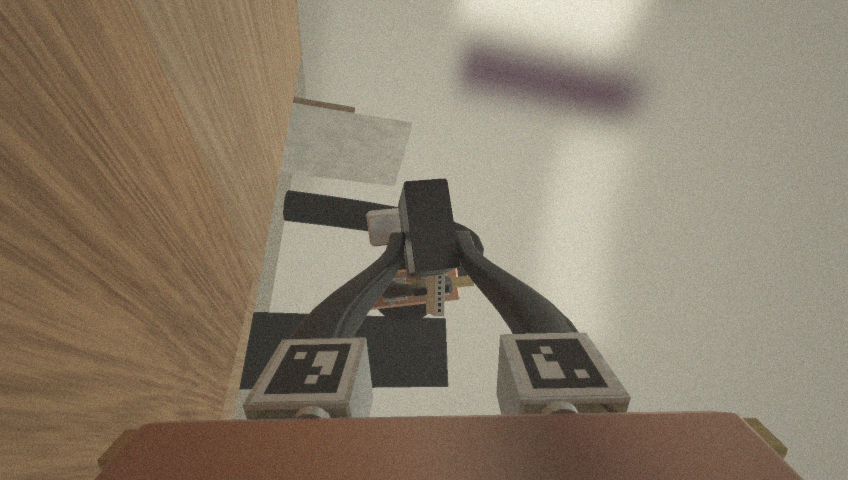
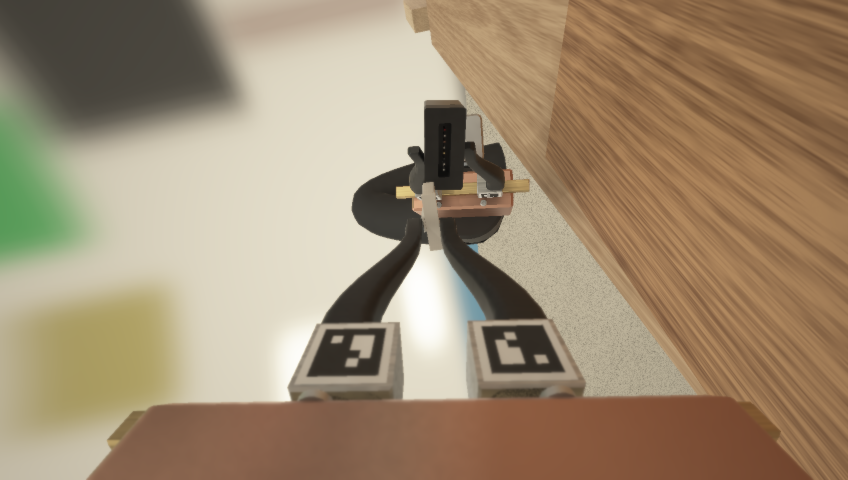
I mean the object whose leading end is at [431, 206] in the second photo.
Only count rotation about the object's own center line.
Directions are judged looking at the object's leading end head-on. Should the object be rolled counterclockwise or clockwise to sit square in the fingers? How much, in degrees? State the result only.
Counterclockwise, 7°

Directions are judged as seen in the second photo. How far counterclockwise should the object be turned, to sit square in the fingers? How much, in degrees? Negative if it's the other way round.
-7

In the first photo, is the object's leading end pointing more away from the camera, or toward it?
Toward
